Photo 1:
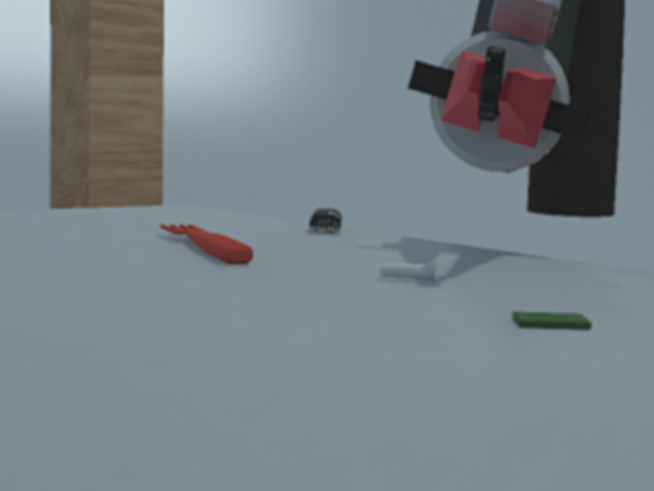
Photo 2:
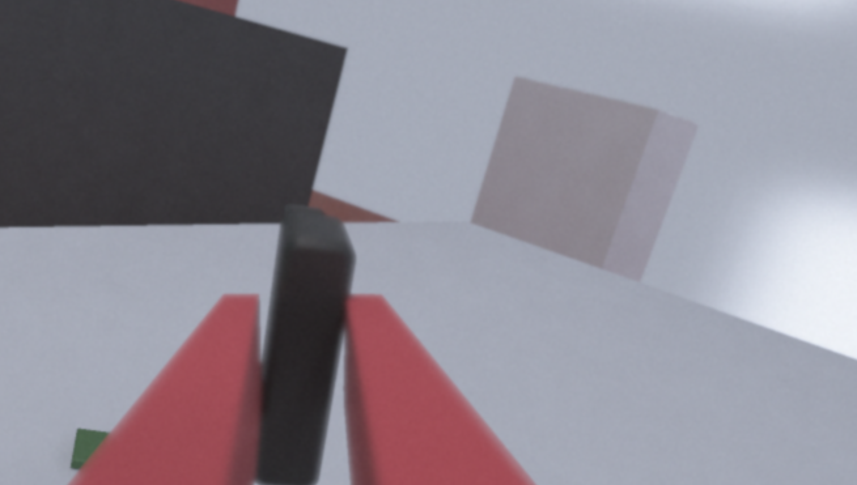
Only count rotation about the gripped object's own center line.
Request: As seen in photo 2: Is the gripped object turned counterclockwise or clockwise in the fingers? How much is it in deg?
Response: 8° clockwise

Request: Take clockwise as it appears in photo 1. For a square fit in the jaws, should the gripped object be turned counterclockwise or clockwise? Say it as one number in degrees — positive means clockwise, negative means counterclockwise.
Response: 8

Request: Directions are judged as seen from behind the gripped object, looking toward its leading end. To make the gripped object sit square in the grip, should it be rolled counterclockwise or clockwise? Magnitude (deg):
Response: 8° counterclockwise

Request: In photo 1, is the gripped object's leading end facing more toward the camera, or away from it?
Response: toward
